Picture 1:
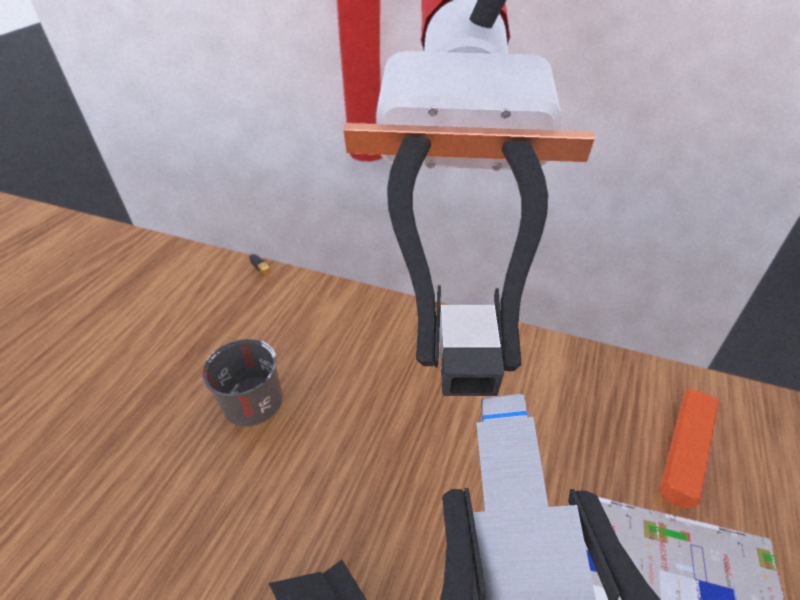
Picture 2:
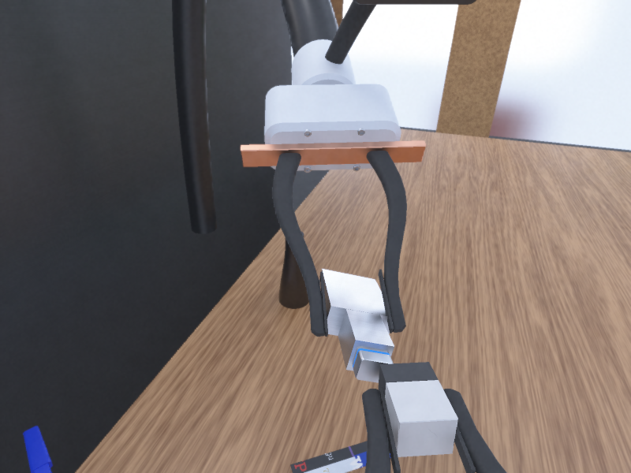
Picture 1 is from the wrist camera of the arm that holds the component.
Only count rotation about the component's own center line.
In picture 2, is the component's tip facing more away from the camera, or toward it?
Toward
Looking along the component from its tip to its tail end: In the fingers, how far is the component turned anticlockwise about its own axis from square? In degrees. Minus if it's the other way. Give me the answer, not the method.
-14.9
